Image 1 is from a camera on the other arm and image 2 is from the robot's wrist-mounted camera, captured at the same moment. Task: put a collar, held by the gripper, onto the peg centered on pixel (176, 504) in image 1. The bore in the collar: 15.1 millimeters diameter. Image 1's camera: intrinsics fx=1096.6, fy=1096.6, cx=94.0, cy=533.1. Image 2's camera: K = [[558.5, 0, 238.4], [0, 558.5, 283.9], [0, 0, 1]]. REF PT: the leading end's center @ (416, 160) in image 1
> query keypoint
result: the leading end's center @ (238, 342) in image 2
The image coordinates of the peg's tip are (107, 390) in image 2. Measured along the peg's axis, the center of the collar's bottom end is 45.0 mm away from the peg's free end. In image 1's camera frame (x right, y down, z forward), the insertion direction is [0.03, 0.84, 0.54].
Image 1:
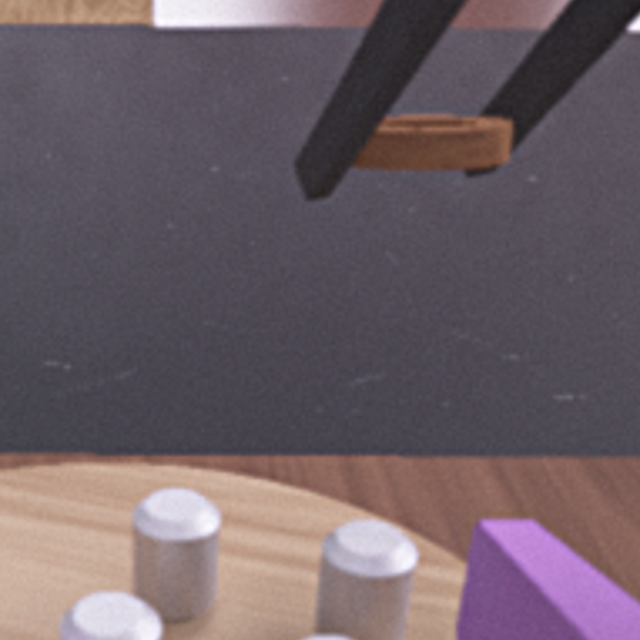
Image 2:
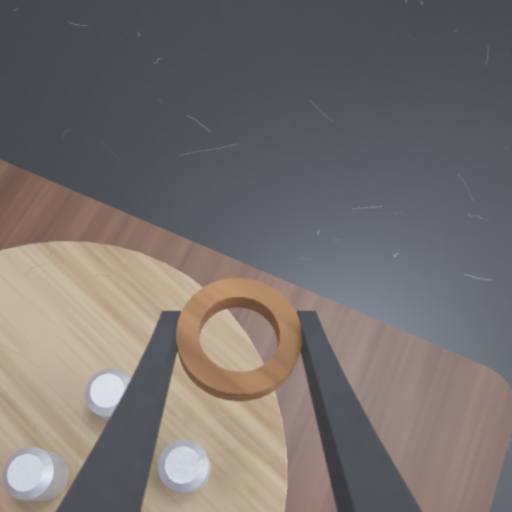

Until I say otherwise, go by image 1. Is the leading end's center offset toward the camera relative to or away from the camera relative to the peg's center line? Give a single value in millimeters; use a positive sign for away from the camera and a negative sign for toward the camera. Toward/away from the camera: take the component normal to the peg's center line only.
18.5
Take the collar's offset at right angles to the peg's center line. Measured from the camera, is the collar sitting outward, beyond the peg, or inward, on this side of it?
Outward
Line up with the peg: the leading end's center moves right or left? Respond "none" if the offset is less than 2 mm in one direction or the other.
Left
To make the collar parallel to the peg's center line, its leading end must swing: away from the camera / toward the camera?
Away
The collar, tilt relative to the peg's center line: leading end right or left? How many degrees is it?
1.2° right
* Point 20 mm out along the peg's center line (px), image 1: (177, 379)
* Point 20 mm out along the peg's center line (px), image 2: (88, 373)
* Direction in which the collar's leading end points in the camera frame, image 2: [-0.05, 0.48, 0.87]
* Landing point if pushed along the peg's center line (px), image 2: (238, 389)
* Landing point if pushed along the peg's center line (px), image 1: (379, 456)
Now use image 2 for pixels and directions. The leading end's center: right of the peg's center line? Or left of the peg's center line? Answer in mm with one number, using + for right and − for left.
35.0
